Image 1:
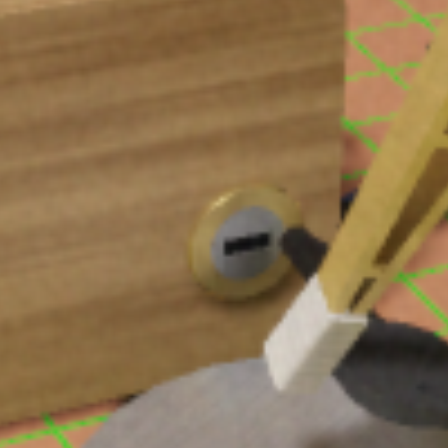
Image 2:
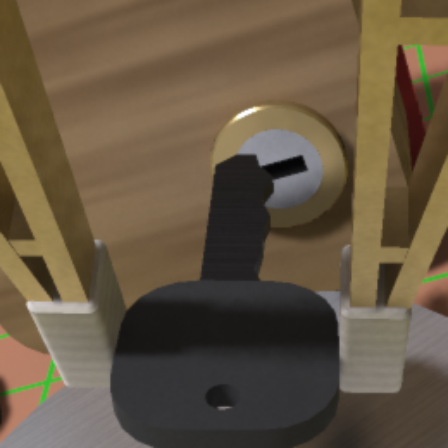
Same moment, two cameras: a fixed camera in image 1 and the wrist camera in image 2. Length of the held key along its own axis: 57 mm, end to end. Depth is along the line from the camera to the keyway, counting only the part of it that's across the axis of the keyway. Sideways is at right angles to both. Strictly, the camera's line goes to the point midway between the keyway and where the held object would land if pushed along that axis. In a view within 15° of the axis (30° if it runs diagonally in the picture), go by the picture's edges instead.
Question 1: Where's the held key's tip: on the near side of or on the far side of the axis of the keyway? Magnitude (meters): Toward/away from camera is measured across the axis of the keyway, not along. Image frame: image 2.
near side, 0.011 m

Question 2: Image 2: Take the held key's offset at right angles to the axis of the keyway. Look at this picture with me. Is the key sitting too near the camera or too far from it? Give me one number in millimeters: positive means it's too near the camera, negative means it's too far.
+11 mm

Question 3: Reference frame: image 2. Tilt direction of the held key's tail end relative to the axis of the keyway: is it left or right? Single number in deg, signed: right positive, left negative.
1.4

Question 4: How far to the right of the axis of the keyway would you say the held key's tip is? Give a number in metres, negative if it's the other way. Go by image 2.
-0.005

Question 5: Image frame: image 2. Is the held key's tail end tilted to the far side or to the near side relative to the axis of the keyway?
far side

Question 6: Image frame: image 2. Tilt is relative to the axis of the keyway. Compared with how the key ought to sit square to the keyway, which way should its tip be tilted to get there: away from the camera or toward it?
Away from the camera

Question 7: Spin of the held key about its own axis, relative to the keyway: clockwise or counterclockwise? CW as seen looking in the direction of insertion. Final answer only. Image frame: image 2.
clockwise

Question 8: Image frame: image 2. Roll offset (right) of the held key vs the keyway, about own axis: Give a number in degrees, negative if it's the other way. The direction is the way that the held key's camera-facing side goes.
18.1
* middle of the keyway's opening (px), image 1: (248, 243)
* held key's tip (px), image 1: (294, 232)
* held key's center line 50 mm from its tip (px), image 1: (422, 395)
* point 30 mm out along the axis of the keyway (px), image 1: (317, 324)
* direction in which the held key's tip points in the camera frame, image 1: [-0.42, -0.34, 0.84]
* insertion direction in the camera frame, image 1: [-0.43, -0.28, 0.86]
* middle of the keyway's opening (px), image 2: (278, 169)
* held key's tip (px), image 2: (247, 161)
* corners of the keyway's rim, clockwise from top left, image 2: (249, 169), (302, 154), (308, 170), (255, 185)
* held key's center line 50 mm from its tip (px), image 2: (224, 398)
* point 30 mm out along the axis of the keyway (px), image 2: (269, 270)
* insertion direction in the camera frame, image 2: [0.00, -0.65, 0.76]
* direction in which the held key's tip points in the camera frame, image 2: [-0.01, -0.70, 0.72]
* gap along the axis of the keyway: 0.019 m
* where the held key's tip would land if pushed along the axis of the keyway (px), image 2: (255, 104)
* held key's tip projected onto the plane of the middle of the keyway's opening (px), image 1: (251, 183)

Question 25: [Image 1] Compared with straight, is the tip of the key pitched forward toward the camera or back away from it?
The tip is pitched forward toward the camera.

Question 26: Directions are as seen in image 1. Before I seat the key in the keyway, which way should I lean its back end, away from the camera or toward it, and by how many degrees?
Toward the camera, by 2.8 degrees.
